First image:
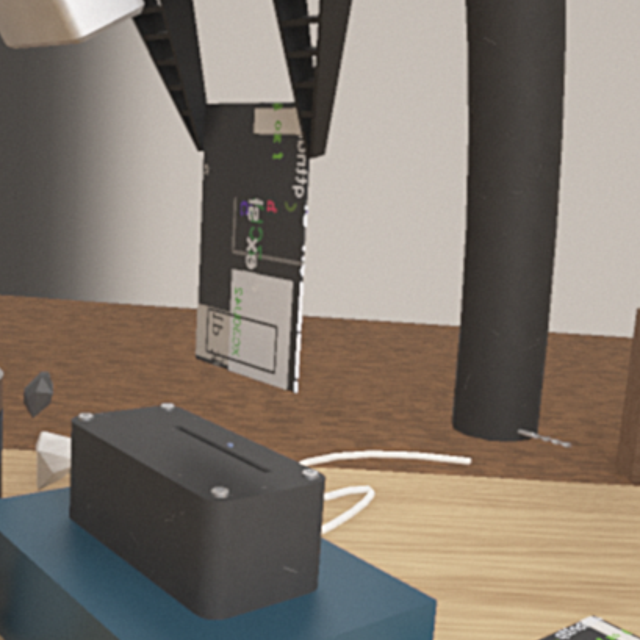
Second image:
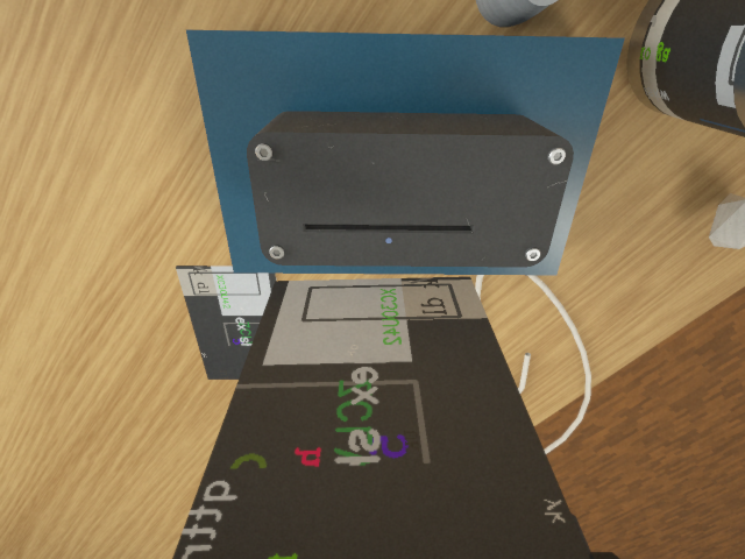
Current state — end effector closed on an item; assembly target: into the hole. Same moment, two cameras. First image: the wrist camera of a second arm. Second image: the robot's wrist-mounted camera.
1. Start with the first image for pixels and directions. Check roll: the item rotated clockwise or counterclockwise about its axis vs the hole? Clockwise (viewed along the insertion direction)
counterclockwise
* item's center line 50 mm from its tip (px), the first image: x=250, y=219
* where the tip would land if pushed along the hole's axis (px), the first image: x=238, y=450

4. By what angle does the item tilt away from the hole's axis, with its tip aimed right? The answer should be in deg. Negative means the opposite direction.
+1

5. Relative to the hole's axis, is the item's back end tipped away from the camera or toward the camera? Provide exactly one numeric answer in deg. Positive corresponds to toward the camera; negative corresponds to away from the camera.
0
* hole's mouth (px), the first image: x=219, y=447

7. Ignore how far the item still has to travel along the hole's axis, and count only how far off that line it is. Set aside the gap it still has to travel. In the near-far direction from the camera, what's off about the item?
It's too near the camera.
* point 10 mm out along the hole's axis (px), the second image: x=390, y=242

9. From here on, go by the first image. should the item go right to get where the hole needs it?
no
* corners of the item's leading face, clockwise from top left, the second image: x=280, y=280, x=465, y=276, x=464, y=279, x=280, y=283
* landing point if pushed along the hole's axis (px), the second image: x=372, y=239
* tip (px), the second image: x=373, y=279
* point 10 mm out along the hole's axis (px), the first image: x=221, y=418
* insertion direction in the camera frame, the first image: [-0.07, 0.98, 0.18]
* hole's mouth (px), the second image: x=389, y=228
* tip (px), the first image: x=243, y=374
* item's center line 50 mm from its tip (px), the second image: x=376, y=431

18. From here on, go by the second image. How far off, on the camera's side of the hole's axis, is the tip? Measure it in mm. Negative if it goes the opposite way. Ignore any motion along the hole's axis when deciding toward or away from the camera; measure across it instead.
-4

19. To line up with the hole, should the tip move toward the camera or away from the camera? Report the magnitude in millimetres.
toward, 4 mm
